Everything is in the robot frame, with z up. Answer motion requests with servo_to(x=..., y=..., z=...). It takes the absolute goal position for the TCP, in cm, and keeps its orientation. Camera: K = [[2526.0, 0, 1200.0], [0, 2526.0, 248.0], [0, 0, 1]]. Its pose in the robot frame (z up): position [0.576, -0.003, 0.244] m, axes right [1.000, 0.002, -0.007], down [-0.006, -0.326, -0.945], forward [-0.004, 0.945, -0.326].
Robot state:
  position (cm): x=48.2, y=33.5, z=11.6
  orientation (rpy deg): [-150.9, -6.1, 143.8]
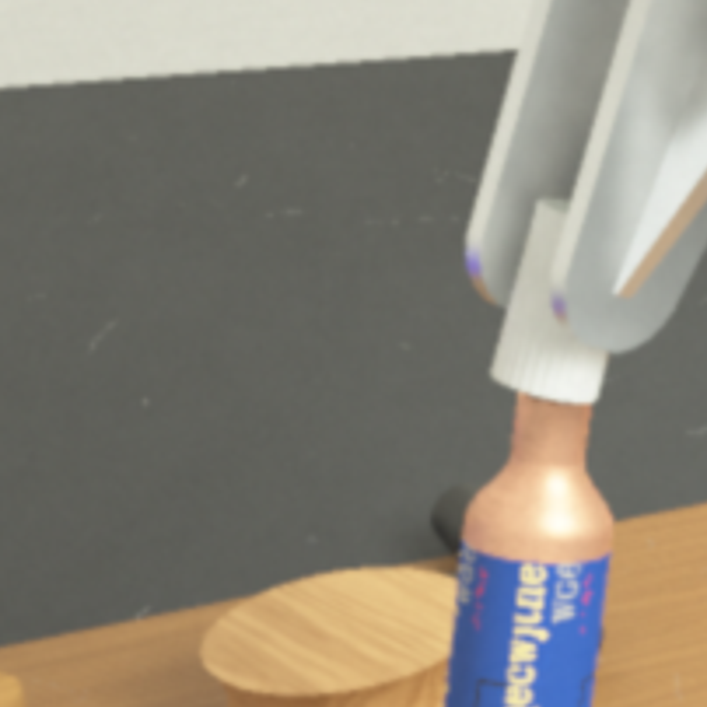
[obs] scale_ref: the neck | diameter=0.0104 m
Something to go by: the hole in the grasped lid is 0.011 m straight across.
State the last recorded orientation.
[-150.9, -6.1, 143.8]
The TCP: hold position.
servo_to(x=48.2, y=33.5, z=11.6)
